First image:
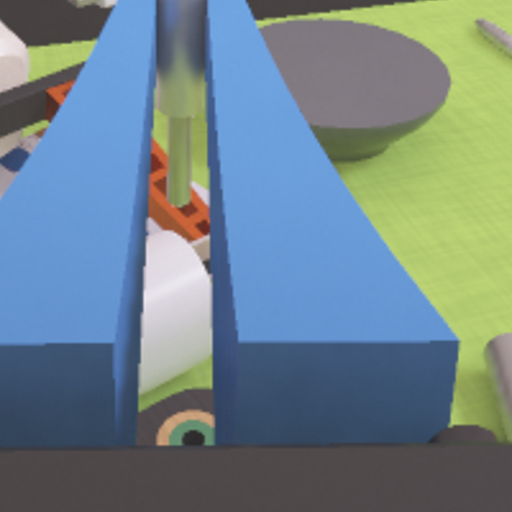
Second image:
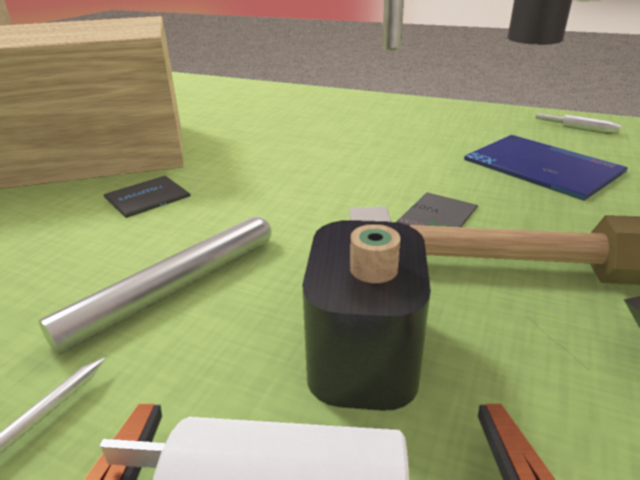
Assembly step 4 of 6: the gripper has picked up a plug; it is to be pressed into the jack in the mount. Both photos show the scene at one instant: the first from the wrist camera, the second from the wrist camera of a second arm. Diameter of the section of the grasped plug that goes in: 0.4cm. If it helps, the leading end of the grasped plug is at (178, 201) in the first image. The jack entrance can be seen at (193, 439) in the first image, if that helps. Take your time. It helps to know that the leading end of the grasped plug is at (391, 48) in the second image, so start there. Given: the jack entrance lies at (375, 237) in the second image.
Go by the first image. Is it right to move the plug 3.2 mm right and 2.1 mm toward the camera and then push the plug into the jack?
Yes. It's already straight, so go ahead.
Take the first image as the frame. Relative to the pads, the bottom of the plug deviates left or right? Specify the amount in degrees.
0 deg
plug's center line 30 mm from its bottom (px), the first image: (181, 36)
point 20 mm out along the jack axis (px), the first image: (195, 348)
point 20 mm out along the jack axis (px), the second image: (378, 166)
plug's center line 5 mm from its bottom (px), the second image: (392, 22)
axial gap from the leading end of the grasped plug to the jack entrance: 47.9 mm
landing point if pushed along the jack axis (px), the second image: (380, 244)
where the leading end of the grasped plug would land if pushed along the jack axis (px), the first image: (175, 430)
